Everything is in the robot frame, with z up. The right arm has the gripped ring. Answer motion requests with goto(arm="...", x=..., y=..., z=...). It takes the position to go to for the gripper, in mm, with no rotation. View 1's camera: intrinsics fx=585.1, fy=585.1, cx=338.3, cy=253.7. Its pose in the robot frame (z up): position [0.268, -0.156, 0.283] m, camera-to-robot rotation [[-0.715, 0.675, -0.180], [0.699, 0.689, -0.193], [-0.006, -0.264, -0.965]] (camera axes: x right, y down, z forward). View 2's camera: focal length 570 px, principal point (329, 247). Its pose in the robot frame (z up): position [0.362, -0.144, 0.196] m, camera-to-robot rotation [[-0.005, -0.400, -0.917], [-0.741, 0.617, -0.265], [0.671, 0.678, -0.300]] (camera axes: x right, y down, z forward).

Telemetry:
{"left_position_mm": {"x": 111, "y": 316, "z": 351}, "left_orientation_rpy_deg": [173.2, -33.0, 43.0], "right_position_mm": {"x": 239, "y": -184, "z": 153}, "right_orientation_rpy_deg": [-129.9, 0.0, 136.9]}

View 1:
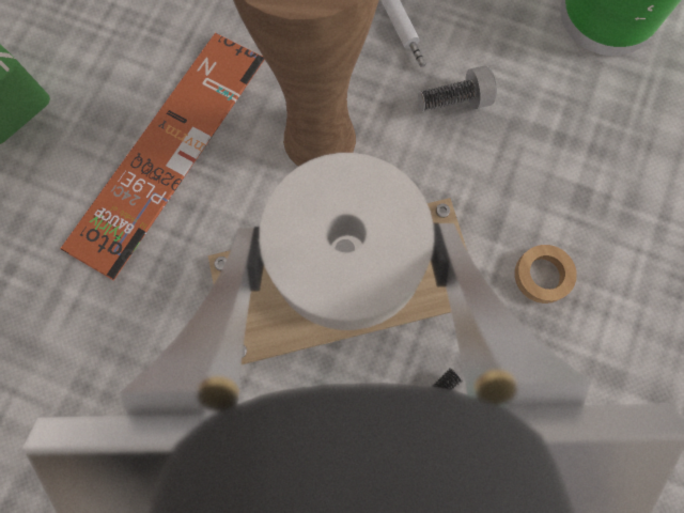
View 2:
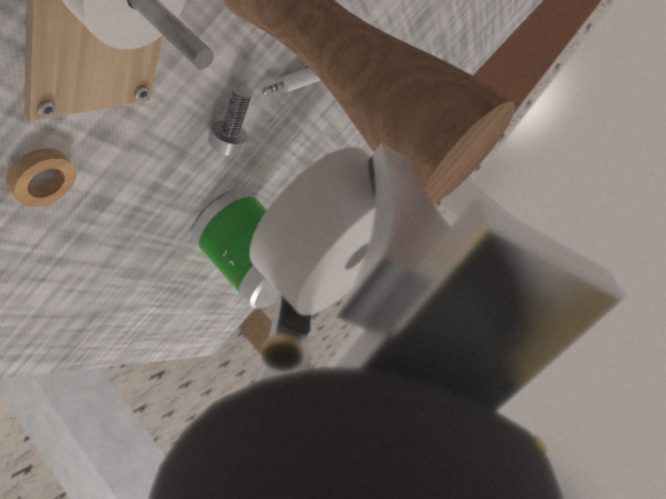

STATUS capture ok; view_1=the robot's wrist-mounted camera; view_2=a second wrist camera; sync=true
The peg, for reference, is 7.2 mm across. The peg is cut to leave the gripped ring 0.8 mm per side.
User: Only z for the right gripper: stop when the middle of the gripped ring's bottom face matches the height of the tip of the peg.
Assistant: goto(arm="right", x=239, y=-184, z=87)
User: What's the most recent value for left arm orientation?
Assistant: [173.2, -33.0, 43.0]
